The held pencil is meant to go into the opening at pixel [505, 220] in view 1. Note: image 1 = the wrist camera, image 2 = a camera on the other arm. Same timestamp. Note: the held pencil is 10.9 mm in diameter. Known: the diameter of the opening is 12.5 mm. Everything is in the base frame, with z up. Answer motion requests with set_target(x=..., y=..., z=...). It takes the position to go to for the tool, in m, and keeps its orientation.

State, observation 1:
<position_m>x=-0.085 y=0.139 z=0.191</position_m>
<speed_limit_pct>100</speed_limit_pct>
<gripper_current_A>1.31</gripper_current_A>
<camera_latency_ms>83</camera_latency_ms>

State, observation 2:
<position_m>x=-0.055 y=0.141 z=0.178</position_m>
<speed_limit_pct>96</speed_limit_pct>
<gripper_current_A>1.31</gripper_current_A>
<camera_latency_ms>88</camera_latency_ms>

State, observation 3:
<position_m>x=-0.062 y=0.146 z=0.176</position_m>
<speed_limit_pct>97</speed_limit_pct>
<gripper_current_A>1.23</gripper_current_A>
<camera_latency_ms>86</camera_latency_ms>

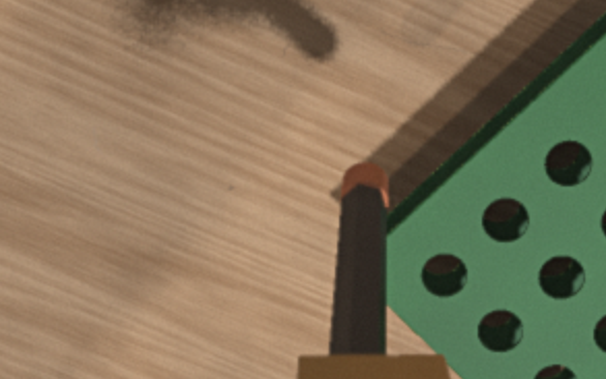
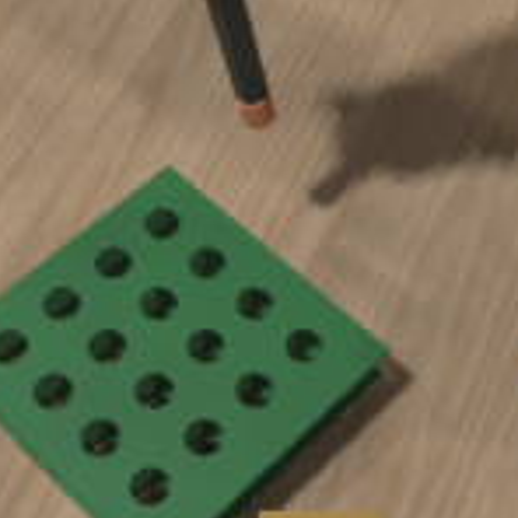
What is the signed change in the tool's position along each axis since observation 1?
x=0.023 y=0.007 z=-0.015
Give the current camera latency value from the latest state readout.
86 ms
